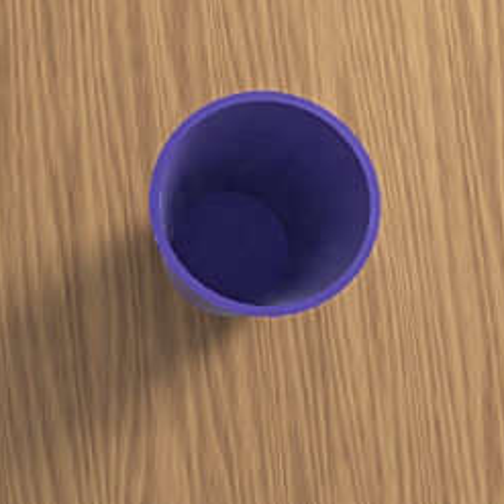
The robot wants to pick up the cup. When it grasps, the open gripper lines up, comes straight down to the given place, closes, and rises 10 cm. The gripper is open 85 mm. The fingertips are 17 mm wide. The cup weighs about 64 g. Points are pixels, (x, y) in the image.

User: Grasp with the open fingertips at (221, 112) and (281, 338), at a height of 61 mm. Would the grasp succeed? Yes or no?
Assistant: Yes
